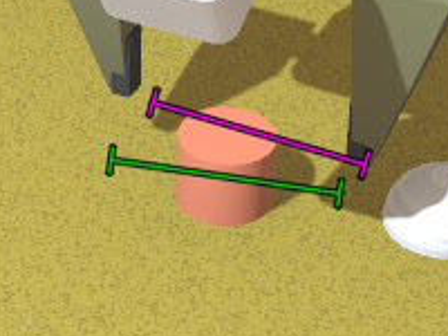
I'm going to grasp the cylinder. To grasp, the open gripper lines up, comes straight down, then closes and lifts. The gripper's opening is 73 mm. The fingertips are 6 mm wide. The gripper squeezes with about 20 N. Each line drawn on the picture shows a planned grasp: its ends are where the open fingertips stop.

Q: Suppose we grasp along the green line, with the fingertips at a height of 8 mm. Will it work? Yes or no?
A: Yes
